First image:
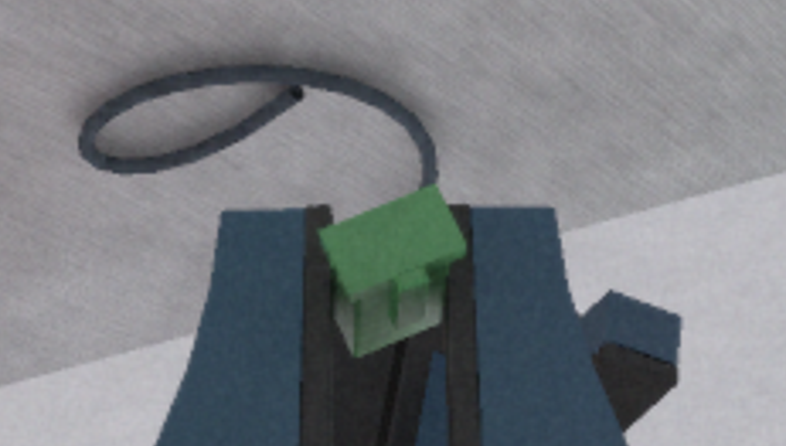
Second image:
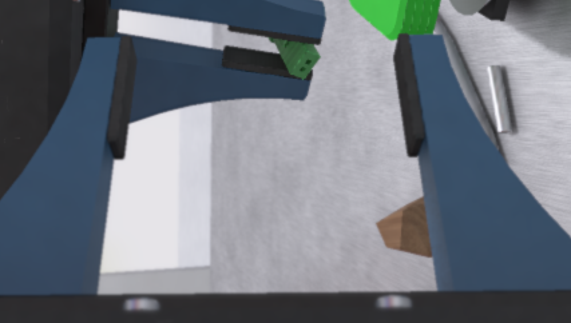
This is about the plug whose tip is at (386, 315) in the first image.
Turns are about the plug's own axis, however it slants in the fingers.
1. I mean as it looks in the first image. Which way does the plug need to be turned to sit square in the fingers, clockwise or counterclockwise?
clockwise
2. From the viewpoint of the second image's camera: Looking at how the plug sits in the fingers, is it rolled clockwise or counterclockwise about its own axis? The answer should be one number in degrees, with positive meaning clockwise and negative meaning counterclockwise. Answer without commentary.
23.6
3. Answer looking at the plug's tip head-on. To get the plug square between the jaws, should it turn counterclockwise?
yes
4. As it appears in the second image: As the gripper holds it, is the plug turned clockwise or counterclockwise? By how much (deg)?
23.6 degrees clockwise
